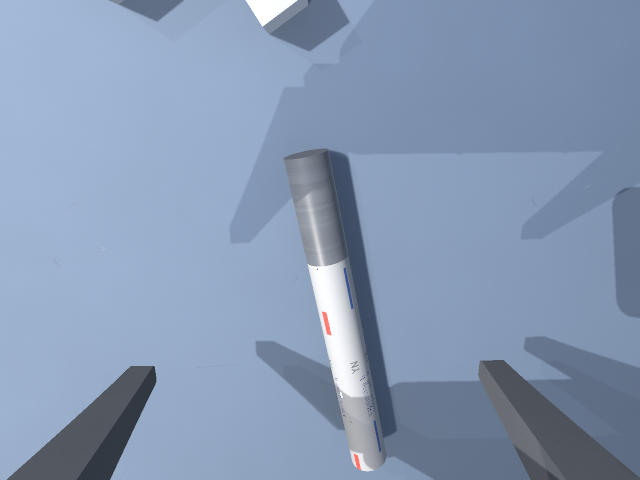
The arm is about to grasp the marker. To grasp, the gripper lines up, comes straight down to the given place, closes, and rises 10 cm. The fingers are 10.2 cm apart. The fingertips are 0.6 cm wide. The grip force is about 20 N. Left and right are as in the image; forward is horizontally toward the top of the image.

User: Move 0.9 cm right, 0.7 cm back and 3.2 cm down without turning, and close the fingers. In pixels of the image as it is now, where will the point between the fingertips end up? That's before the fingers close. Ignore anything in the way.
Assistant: (339, 335)

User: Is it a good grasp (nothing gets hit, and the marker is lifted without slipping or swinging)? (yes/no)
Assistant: no
